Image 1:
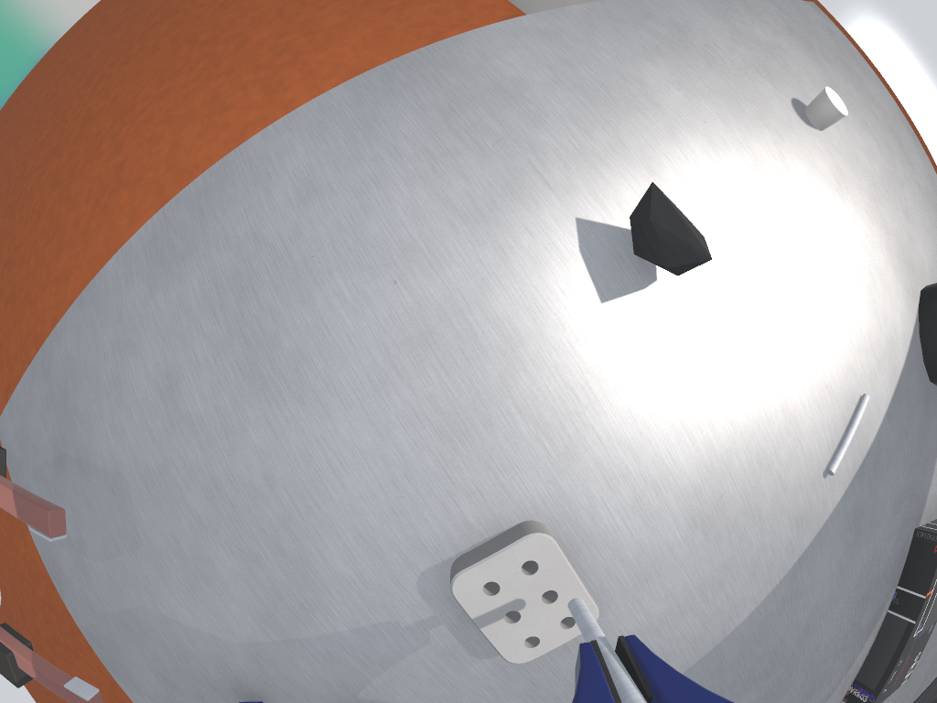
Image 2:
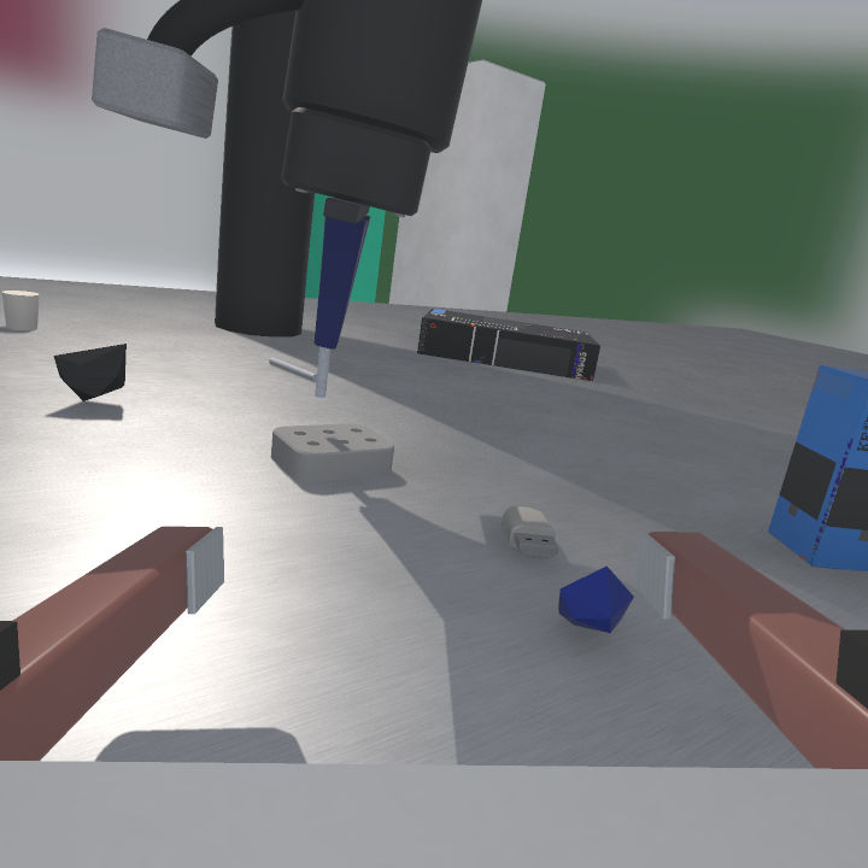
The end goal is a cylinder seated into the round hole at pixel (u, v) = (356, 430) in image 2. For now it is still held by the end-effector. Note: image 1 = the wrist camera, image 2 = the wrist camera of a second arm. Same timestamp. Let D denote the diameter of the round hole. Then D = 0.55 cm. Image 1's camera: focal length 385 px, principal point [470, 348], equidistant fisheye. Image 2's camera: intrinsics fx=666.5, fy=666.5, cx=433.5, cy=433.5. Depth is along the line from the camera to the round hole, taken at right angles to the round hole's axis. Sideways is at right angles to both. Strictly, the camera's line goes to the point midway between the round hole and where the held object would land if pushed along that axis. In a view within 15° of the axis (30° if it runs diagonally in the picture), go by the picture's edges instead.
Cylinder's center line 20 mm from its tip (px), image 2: [324, 352]
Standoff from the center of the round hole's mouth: 15 mm
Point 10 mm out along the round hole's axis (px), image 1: [575, 638]
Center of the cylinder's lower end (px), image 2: [320, 396]

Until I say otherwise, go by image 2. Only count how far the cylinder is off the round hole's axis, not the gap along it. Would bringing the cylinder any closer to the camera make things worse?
Yes

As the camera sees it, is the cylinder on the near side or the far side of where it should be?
the near side
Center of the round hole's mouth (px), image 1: [567, 623]
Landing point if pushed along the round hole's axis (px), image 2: [317, 427]
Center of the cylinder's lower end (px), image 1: [575, 604]

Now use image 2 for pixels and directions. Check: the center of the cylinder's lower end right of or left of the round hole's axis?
Left

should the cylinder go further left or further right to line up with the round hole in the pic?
further right
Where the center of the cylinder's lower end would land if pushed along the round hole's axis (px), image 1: [563, 581]
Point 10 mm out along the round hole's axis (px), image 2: [358, 410]
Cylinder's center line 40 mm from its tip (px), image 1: [626, 691]

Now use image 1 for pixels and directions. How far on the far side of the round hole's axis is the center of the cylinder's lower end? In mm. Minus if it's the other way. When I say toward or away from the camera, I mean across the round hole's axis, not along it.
-17
